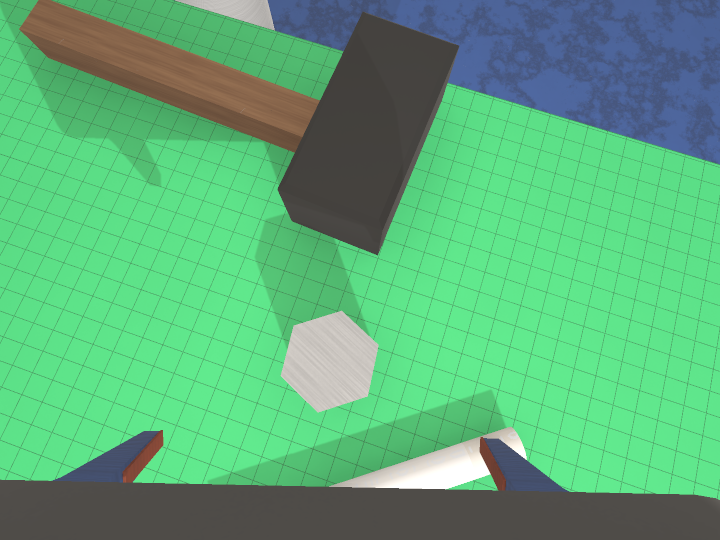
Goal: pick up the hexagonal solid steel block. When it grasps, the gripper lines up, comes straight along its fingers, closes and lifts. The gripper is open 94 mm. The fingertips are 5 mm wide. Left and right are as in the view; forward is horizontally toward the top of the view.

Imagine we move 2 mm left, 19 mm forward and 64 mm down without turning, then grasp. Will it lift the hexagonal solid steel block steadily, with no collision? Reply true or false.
true

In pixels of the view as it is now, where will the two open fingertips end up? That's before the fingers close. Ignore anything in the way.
[224, 368] and [433, 373]

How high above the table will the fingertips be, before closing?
18 mm

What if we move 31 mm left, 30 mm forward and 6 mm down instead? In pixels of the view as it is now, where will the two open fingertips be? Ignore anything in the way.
[84, 336] and [373, 342]

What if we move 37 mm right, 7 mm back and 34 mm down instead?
[302, 442] and [555, 447]
